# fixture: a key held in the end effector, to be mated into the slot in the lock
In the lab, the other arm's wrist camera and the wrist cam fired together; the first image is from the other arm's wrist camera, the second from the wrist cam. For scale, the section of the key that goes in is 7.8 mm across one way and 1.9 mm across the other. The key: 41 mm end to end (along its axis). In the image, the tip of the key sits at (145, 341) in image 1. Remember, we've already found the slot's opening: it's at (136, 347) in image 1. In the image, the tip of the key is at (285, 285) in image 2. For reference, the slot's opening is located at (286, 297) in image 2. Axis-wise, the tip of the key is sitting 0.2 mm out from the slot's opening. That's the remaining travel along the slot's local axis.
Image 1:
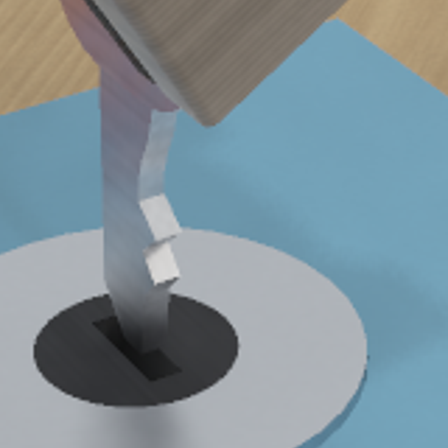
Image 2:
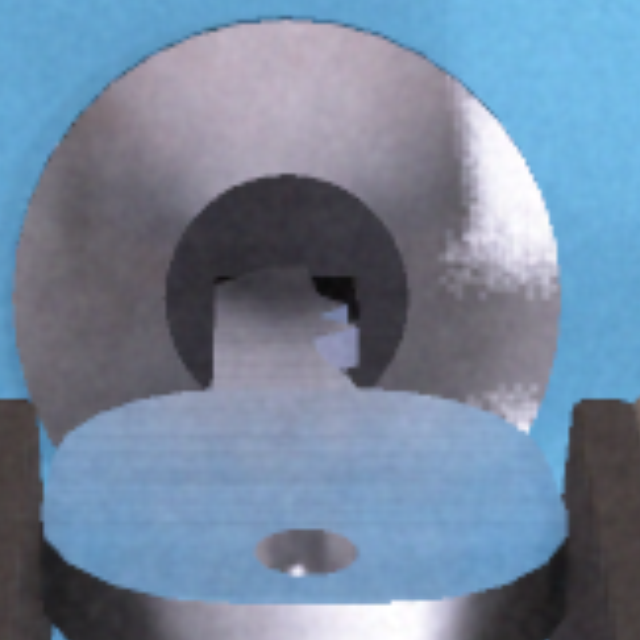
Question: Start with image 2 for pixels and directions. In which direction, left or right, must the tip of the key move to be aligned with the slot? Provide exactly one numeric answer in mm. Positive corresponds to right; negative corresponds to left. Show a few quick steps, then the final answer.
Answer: Tip at (285, 285), slot at (286, 297)
Gap along the axis ≈ 0.2 mm
Pushed straight in, it lands at (285, 284)
Its miss has a component of 0.2 px left
Scale that way ≈ 17.68 px/mm
Offset = 0.2 / 17.68 = 0.0 mm
Answer: 0.0
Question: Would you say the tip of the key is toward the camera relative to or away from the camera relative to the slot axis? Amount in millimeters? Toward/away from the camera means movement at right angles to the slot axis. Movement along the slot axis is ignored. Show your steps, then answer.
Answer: Image 2: tip at (285, 285), slot at (286, 297)
Image 1: tip at (145, 341), slot at (136, 347)
Let g be the gap along the axis, d the offset away from image 2's camera, and s the offset to the right in image 2
s ≈ 0.0 mm
In image 2 it looks -0.7 mm out along the axis: 0.31 g + 0.95 d = -0.7
In image 1 it looks 0.4 mm out along the axis: 0.84 g - 0.29 d - 0.46 s = 0.4
Solving: g = 0.2 mm, d = -0.8 mm
Answer: 0.8 mm toward
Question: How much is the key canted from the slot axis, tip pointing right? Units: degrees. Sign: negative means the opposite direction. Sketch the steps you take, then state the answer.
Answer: Tip at (285, 285)
30 mm back along its center line: (301, 515)
If it were straight, that would be at (301, 515)
The difference has a component of 0.0 px right
At about 23.91 px/mm, that's 0.0 / 23.91 = 0.0 mm
Its rear end leans asin(0.0 / 30) = 0° that way
Answer: 0
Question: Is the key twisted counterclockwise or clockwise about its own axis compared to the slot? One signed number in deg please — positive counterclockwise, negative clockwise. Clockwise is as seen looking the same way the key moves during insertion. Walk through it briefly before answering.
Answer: Across its tip, its midline runs from (264, 285) to (306, 285)
Matched to the slot, that would run from (264, 285) to (306, 285)
So it's rolled about 0°
Answer: 0
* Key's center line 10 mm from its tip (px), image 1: (143, 211)
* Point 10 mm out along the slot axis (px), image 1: (133, 216)
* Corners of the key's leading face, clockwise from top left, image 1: (124, 337), (149, 329), (166, 345), (141, 354)
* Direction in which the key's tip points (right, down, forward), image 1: [0.00, 0.95, 0.32]
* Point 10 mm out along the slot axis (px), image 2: (291, 361)
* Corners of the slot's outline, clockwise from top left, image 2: (213, 276), (359, 276), (359, 319), (213, 319)
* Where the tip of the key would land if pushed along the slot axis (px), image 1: (145, 343)
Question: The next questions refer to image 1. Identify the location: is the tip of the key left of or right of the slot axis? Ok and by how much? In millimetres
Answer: 0.6 mm right
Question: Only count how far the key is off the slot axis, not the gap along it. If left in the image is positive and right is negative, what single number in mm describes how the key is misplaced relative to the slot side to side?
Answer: -0.6 mm
